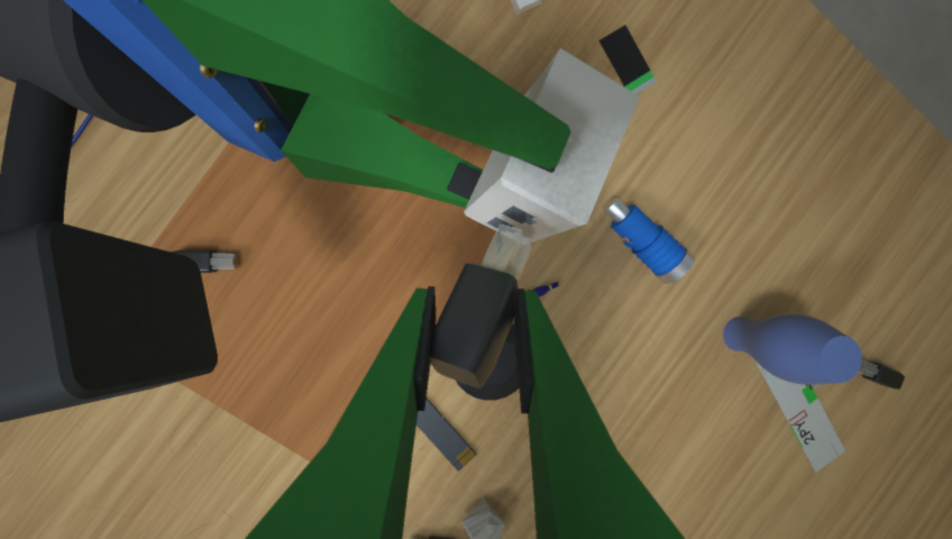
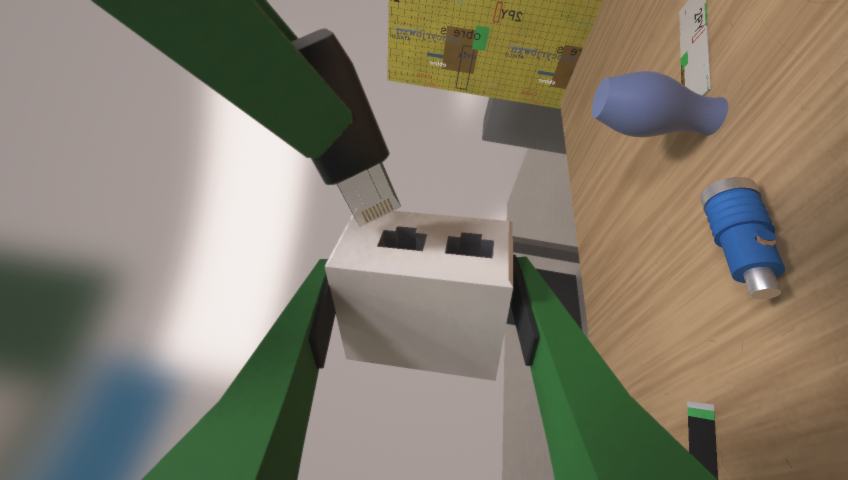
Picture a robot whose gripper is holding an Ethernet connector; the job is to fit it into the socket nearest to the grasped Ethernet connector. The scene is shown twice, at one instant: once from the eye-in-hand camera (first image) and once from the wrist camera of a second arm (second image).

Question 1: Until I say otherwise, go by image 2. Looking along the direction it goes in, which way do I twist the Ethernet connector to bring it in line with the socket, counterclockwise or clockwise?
Twist it 31.7° clockwise.

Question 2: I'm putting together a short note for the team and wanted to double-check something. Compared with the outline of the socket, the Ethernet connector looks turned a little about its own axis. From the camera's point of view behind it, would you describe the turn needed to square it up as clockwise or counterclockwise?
Clockwise

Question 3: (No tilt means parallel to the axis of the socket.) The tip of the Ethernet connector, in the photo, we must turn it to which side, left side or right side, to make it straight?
left

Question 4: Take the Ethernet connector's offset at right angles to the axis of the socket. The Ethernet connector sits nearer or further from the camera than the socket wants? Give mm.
Further, 1.8 mm.

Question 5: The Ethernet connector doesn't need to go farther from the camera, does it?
No, it doesn't.

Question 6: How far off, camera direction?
1.8 mm too far from the camera.

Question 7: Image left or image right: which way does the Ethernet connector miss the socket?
Image left
